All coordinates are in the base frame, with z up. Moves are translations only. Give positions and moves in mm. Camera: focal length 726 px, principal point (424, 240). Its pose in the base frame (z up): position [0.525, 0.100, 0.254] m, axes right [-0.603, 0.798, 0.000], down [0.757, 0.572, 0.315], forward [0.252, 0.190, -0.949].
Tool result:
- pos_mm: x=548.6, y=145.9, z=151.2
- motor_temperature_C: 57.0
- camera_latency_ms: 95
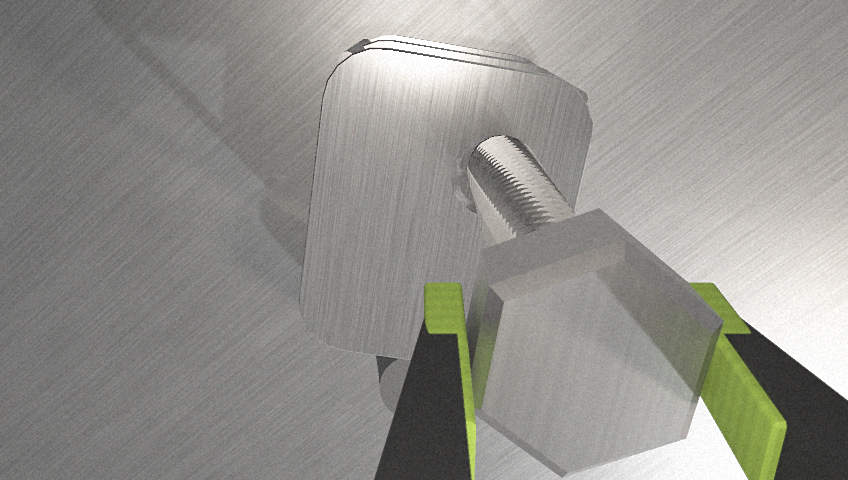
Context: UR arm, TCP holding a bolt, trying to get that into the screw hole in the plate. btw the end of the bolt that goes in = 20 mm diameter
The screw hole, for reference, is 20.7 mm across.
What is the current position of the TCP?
x=548.6, y=145.9, z=151.2
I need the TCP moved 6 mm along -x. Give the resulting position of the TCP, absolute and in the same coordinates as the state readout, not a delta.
x=542.6, y=145.9, z=151.2
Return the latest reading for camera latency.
95 ms
